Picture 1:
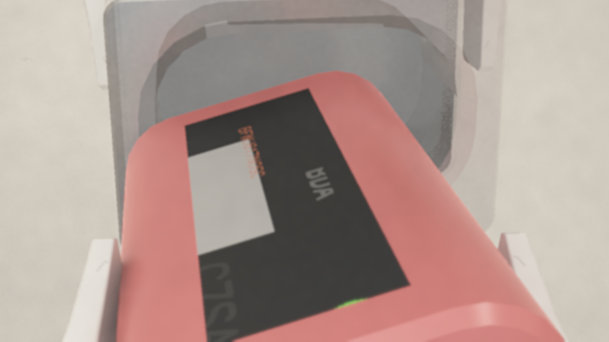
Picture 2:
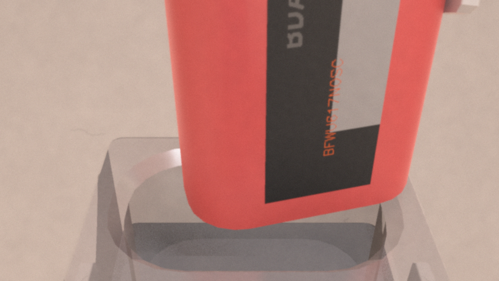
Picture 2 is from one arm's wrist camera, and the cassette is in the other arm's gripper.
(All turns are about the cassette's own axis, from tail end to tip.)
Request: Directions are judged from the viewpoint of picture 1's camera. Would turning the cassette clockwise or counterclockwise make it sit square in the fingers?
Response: Clockwise
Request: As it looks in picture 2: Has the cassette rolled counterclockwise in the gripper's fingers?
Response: Yes
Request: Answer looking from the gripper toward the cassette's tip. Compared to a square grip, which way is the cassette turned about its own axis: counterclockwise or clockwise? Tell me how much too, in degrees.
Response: 14 deg counterclockwise
